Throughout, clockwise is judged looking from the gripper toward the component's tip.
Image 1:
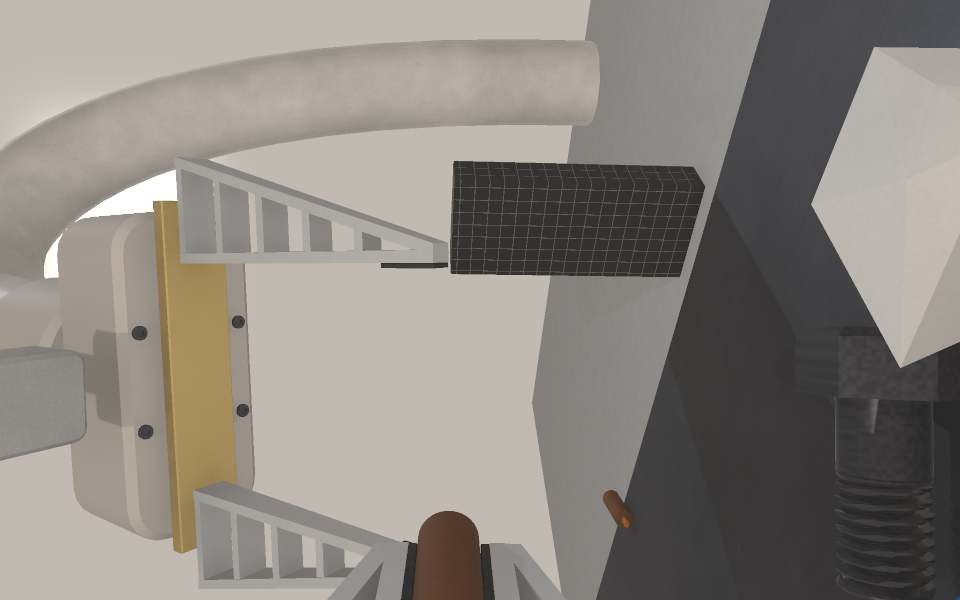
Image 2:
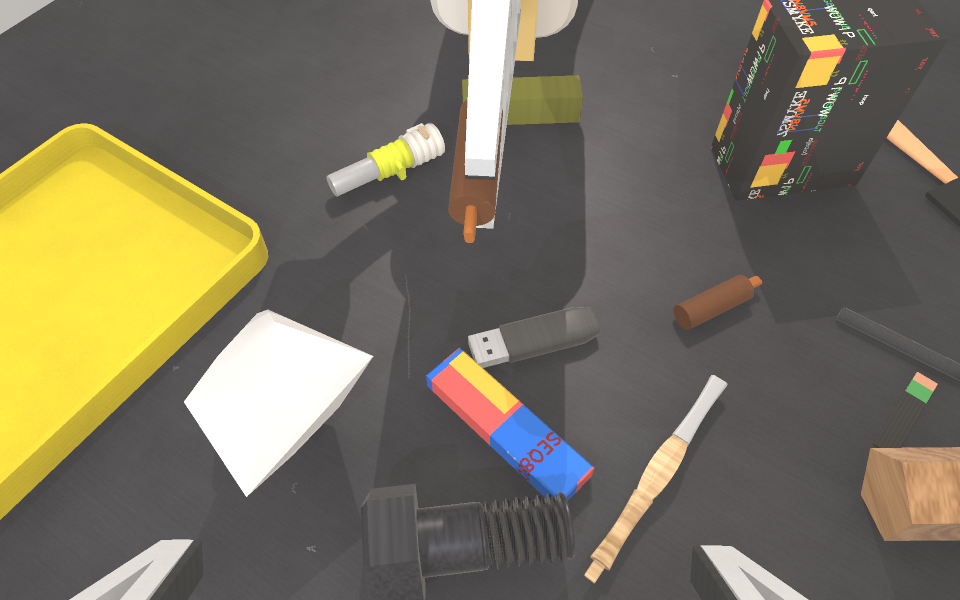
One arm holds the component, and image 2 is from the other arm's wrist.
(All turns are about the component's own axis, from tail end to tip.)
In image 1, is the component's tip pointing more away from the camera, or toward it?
Away
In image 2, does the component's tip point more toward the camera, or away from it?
Toward
